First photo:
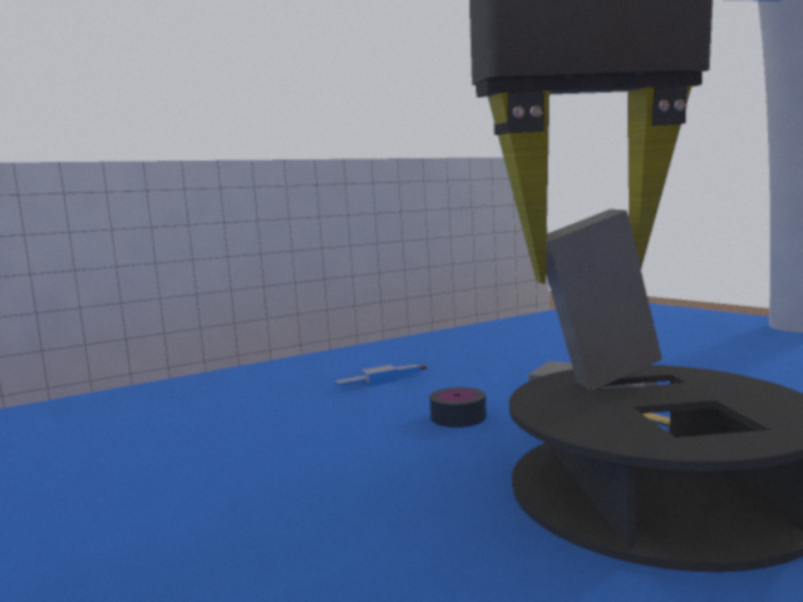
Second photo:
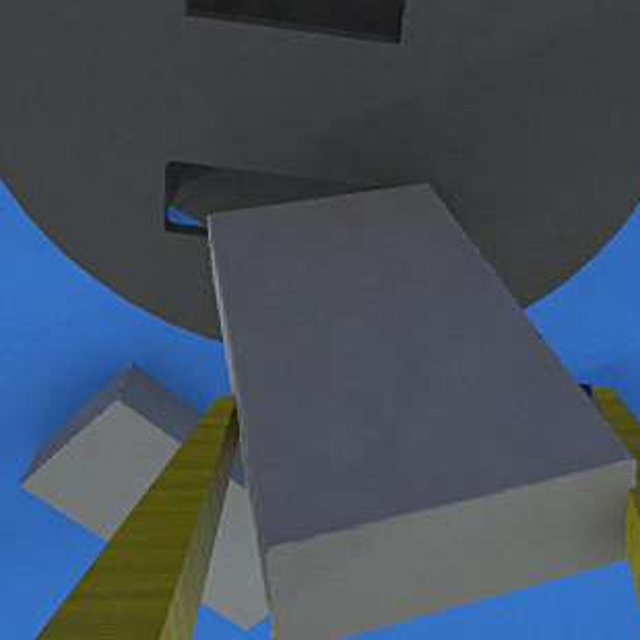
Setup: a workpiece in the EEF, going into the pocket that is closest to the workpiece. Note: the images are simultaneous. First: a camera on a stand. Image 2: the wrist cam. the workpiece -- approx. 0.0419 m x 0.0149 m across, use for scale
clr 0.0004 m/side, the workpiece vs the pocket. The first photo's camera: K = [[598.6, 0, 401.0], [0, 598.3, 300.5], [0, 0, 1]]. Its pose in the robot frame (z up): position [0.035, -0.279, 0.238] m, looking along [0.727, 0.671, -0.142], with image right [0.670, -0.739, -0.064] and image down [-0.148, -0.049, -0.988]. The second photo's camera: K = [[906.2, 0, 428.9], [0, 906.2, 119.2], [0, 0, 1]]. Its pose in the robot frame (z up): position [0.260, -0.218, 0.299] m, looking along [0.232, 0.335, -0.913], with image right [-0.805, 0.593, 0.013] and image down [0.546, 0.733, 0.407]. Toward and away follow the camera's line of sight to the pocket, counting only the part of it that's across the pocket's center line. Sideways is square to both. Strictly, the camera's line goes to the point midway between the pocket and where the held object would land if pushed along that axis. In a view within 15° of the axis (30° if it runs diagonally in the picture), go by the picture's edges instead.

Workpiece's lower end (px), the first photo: (619, 370)
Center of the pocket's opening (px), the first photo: (638, 381)
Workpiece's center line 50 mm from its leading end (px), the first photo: (595, 281)
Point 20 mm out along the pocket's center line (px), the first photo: (637, 343)
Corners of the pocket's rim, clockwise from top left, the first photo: (591, 380), (671, 374), (686, 382), (603, 389)
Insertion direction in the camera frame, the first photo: [0.06, 0.99, 0.14]
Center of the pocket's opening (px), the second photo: (276, 210)
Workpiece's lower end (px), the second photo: (324, 233)
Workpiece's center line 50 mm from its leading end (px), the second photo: (392, 392)
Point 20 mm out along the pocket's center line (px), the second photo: (259, 267)
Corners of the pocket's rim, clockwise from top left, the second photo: (165, 160), (391, 188), (380, 257), (163, 231)
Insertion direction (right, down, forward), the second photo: [-0.01, -0.41, 0.91]
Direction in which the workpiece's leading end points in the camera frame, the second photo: [-0.29, -0.33, 0.90]
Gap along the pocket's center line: 6 mm
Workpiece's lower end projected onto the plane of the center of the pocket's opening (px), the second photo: (327, 216)
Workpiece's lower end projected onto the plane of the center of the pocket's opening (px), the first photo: (619, 382)

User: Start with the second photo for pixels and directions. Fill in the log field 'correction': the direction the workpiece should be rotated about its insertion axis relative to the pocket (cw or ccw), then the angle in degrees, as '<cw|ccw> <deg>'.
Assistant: cw 9

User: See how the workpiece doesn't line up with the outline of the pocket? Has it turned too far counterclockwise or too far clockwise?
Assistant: counterclockwise

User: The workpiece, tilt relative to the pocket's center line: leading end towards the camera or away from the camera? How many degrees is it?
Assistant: Away, 8°

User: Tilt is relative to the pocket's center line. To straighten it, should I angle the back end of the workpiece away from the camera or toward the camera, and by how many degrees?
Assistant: Away from the camera, 8 degrees

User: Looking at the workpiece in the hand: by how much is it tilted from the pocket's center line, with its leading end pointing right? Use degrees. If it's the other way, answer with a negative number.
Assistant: -15

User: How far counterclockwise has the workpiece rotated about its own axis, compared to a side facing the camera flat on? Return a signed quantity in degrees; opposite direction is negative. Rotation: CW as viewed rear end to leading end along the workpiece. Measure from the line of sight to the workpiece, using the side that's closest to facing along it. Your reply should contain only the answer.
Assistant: -17

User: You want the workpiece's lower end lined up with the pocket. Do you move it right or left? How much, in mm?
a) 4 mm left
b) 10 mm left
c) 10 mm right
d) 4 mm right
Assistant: b

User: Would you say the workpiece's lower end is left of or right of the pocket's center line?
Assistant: Right
